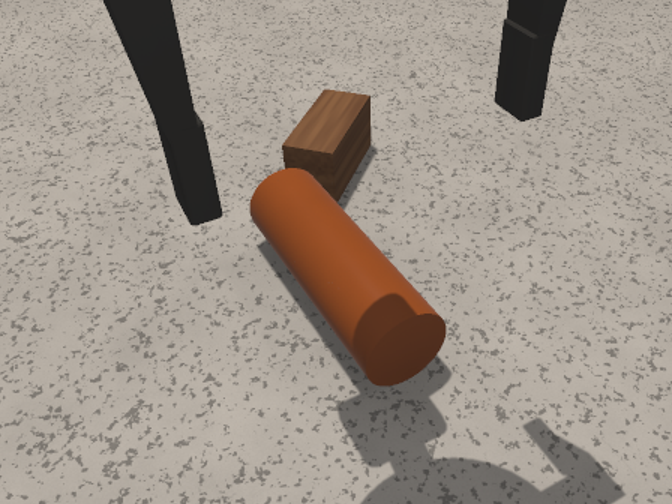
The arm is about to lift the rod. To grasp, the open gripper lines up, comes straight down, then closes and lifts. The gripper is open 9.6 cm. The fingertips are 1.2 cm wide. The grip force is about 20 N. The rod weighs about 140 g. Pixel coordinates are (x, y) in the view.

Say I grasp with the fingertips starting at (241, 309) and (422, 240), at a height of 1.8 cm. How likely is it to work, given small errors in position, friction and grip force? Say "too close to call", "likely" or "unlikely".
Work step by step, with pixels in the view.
Way in: clear.
The fingers overlap it by 2.3 cm from their tips.
Width at the pads: 3.9 cm
Once gripped, the pads press on it head-on.
Weight: about 140 g
Center of mass: (338, 266), 0.1 cm horizontally from the middle of where it's gripped
The pads can hold that.
Answer: likely
